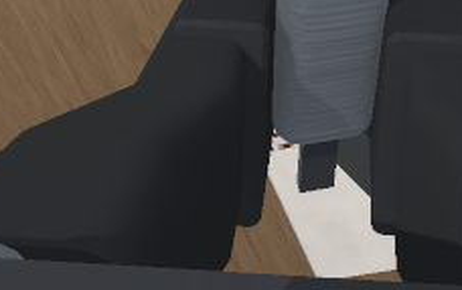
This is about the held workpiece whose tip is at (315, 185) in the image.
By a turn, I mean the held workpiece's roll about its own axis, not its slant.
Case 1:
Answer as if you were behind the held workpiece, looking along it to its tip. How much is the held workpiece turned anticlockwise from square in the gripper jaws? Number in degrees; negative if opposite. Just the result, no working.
+16.1
